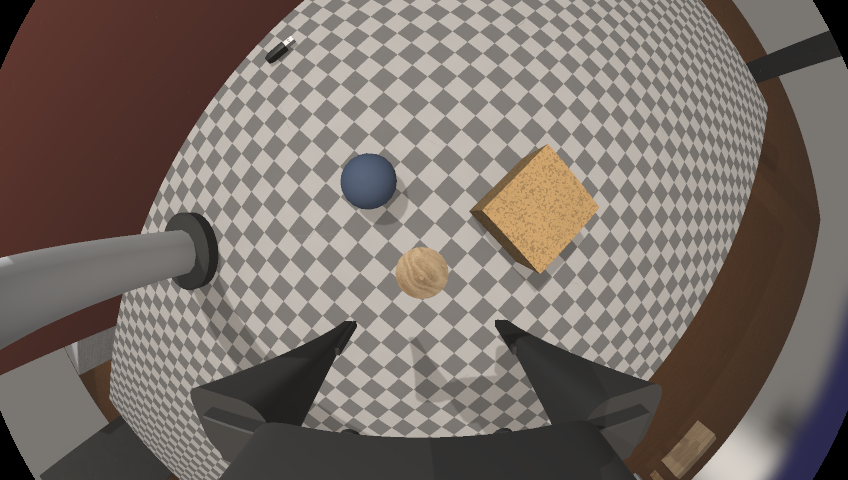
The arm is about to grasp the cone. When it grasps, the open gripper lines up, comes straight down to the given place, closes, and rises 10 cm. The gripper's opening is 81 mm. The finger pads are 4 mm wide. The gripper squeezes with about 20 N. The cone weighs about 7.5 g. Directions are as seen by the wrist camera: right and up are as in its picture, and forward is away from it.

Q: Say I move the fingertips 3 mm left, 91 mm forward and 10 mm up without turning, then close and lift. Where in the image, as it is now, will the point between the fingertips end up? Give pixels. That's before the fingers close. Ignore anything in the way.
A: (422, 283)

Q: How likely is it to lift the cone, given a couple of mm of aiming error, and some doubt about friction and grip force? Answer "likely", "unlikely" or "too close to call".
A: unlikely

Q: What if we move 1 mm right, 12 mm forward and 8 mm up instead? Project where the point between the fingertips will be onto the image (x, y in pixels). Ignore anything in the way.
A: (426, 306)

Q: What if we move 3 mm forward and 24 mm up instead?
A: (425, 283)
